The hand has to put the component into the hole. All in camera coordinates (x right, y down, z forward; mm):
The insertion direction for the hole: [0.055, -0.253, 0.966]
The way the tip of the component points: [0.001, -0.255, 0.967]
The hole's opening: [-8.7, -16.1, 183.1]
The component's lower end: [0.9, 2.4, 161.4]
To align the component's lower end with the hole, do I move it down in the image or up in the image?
up
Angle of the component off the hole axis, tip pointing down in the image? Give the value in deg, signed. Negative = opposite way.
0
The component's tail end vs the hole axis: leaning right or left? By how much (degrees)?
right, 3 deg
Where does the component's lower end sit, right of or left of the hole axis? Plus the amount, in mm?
right, 11.0 mm
